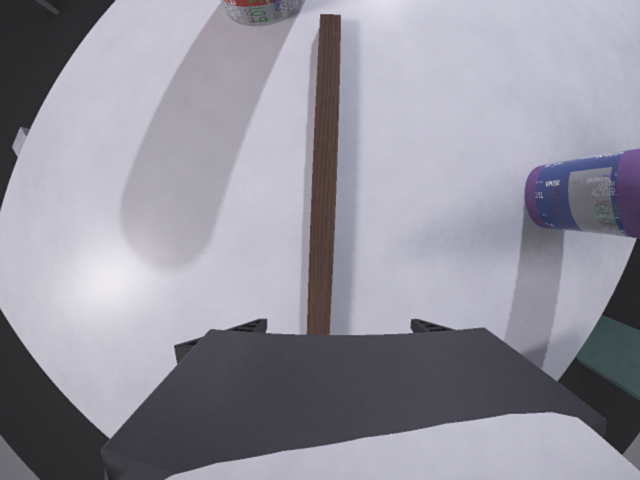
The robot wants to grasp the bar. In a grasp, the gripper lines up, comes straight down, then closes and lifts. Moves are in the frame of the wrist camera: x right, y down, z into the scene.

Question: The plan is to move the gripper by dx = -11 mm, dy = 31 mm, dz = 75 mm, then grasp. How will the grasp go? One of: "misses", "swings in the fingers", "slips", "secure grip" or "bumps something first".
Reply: secure grip

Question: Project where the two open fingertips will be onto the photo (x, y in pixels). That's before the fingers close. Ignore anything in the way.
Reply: [271, 334] and [363, 335]
